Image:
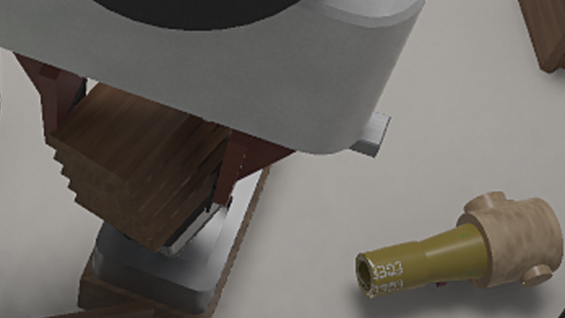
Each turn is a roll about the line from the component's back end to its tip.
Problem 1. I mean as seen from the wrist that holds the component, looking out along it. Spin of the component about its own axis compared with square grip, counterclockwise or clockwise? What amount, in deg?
Clockwise, 21 degrees
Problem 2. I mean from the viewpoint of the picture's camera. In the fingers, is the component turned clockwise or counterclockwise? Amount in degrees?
Clockwise, 21 degrees
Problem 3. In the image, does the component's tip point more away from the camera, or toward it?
Away
